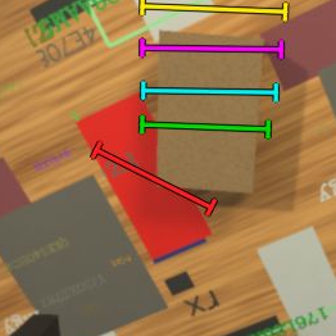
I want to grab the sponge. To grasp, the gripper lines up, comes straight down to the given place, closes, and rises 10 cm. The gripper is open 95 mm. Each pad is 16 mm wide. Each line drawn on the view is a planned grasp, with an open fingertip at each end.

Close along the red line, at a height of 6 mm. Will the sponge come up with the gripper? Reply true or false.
false
